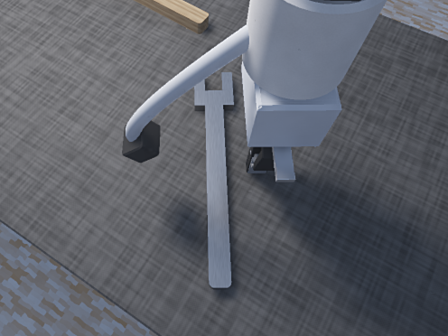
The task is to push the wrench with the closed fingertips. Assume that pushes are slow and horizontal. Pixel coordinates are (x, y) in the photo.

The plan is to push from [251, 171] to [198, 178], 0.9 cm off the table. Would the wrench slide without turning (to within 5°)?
No.

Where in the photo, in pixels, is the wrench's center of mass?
[215, 157]

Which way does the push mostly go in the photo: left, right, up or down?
left
